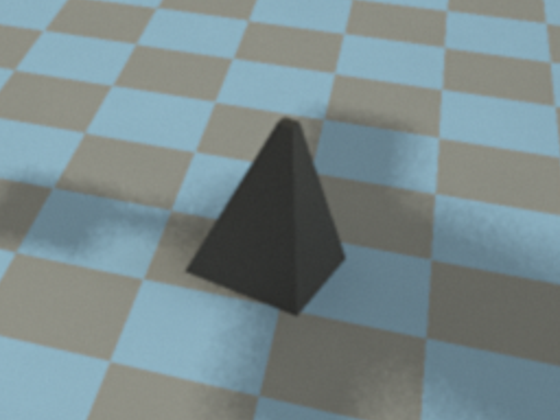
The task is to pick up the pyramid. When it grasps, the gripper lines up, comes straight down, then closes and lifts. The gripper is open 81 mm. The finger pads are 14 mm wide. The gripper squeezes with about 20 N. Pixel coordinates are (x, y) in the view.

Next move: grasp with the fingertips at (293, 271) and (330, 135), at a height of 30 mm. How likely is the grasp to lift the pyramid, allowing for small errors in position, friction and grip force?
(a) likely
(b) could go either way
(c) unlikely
b
